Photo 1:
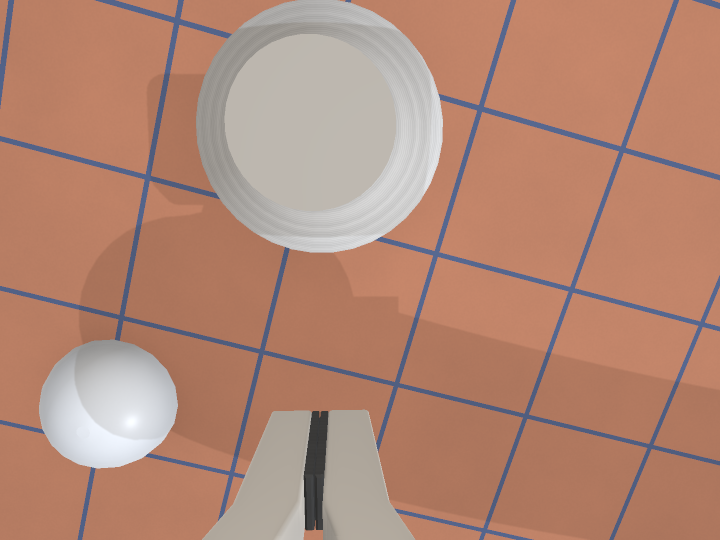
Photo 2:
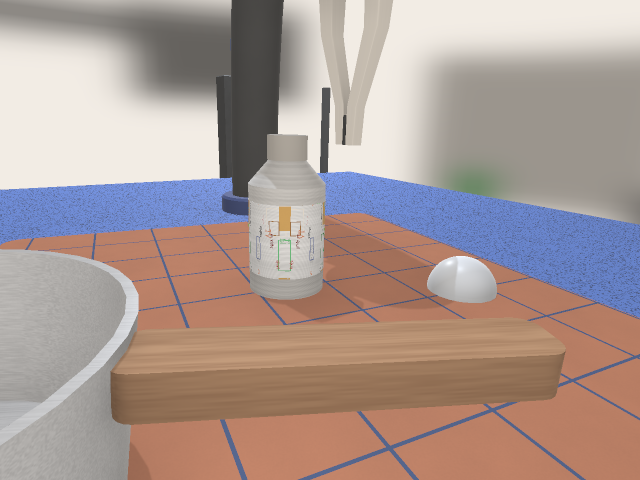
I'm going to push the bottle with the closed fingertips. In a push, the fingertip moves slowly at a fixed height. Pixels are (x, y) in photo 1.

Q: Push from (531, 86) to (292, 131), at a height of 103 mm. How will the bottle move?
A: It starts to tip over.
